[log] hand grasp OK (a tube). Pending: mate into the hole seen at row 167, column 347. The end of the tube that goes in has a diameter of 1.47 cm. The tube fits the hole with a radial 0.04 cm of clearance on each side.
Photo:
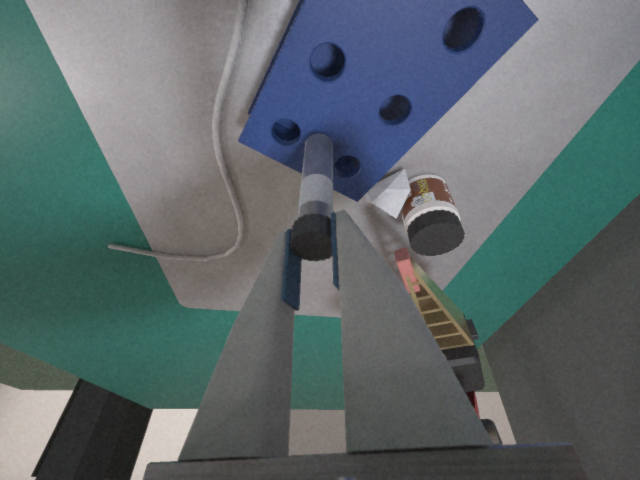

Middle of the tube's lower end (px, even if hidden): [318, 145]
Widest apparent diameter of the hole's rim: 27 px
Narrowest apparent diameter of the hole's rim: 22 px
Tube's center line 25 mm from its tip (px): [317, 174]
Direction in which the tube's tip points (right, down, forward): [0.02, -0.76, 0.65]
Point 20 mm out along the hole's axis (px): [348, 190]
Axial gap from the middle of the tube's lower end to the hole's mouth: 0.4 cm
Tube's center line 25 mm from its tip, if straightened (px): [318, 174]
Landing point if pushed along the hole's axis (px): [319, 141]
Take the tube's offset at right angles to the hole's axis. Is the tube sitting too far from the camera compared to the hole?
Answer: No
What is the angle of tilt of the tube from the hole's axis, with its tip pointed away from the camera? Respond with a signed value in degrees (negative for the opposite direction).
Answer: 0
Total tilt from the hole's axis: 1 deg
